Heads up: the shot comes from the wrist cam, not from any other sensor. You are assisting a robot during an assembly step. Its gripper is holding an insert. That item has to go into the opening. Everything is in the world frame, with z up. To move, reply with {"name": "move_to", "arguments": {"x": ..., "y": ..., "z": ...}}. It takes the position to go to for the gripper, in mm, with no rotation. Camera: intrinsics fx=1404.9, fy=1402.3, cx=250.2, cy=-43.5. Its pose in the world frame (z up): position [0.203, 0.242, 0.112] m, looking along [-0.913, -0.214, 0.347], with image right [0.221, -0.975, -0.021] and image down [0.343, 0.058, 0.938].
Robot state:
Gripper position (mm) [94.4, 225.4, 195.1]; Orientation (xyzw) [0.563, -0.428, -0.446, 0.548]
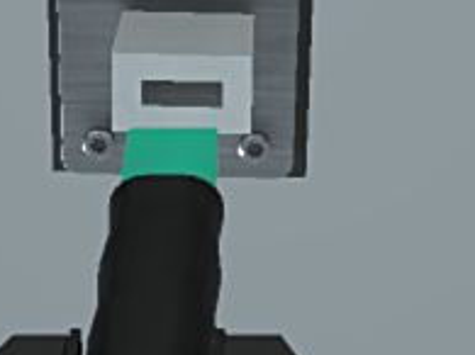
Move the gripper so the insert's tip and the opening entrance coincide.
{"name": "move_to", "arguments": {"x": 76.1, "y": 221.1, "z": 198.4}}
